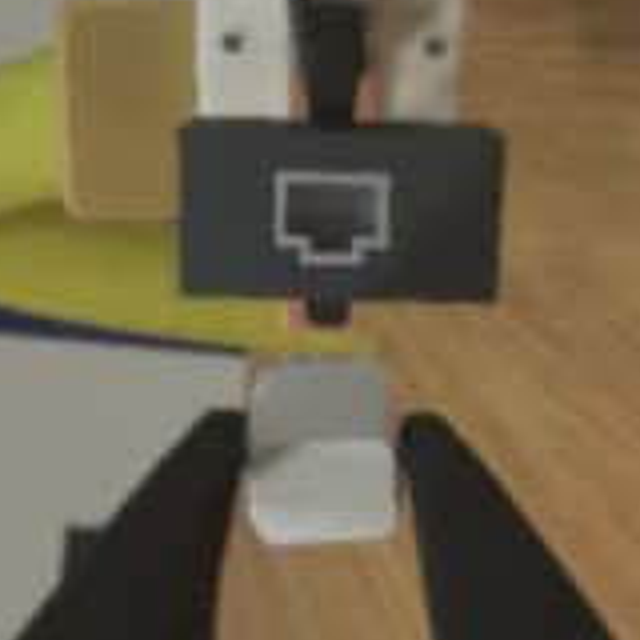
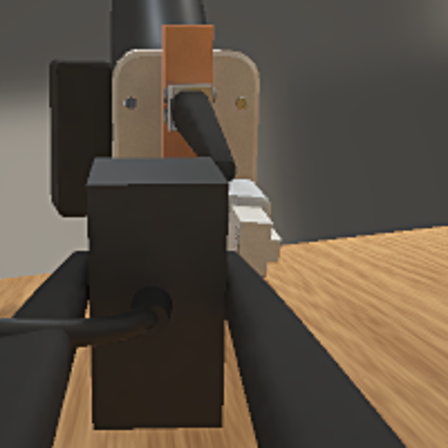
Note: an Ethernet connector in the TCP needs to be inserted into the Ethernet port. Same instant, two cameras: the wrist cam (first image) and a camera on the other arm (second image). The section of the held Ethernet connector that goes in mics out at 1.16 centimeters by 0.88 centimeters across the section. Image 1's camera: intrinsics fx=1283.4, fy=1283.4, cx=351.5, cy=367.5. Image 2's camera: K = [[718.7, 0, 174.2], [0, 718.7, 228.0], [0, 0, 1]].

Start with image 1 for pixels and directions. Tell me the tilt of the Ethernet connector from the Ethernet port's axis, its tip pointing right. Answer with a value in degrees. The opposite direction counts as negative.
0
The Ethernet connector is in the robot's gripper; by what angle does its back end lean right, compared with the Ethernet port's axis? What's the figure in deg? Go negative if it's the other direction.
0
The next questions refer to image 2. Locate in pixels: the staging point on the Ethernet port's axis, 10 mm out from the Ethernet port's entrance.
(146,243)
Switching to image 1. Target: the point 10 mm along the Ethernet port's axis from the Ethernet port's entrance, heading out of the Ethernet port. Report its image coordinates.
(331,221)
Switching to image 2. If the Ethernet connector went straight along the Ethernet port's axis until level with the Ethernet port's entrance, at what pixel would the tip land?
(256,255)
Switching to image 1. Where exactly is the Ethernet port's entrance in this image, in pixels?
(331,210)
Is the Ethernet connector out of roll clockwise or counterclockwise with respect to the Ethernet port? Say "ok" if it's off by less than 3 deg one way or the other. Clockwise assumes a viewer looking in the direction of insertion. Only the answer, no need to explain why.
counterclockwise
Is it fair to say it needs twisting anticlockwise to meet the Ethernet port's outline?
No
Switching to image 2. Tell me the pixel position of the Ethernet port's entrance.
(148,257)
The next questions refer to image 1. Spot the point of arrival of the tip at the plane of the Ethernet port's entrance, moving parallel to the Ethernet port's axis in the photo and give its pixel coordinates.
(327,372)
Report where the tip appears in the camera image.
(327,379)
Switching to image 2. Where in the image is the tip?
(253,250)
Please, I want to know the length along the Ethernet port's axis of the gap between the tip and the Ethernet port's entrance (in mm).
3 mm
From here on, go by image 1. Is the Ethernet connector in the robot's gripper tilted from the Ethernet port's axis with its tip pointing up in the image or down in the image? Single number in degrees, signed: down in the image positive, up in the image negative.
0
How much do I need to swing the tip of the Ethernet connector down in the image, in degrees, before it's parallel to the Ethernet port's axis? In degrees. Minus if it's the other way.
0
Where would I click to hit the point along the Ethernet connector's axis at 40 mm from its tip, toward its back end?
(324,483)
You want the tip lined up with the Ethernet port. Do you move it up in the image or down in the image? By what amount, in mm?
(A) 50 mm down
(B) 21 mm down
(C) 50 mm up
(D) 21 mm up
D
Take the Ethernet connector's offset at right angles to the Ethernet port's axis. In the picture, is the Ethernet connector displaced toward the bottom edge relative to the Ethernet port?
Yes
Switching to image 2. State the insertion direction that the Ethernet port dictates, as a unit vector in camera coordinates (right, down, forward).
[0.06, 0.25, -0.97]
